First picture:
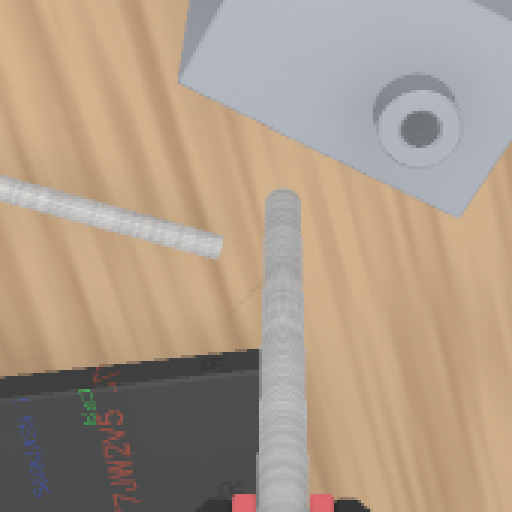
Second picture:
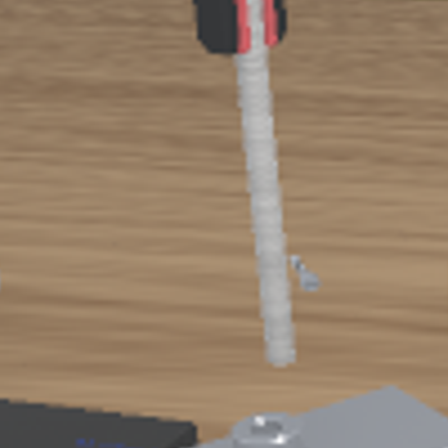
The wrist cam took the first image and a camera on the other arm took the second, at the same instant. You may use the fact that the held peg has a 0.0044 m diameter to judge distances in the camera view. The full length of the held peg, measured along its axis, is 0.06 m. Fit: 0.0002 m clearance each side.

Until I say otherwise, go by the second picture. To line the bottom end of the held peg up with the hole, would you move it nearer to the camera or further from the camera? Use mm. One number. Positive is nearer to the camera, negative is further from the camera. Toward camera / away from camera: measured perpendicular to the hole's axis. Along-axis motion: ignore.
+19

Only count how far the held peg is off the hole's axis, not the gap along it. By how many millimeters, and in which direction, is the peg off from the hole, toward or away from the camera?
19 mm away from the camera

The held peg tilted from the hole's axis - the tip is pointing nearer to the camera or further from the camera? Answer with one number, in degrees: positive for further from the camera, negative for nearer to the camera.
-1

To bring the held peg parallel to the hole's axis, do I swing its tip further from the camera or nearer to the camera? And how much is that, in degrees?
further, 1°
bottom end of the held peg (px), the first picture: (283, 204)
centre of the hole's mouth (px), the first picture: (420, 131)
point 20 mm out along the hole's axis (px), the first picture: (444, 215)
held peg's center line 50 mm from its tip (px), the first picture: (283, 504)
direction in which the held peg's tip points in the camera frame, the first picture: [0.00, -0.32, 0.95]
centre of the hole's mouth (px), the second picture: (266, 426)
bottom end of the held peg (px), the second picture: (281, 359)
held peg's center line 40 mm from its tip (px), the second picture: (257, 118)
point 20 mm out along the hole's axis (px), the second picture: (250, 305)
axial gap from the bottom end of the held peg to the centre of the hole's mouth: 3 mm
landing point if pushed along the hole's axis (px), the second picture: (283, 375)
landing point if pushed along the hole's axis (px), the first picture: (282, 192)

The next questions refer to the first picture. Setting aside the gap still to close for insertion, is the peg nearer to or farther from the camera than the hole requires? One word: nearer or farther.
farther

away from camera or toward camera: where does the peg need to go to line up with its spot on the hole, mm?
toward camera, 6 mm

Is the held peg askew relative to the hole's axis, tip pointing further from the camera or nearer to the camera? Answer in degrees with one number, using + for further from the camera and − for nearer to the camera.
+1
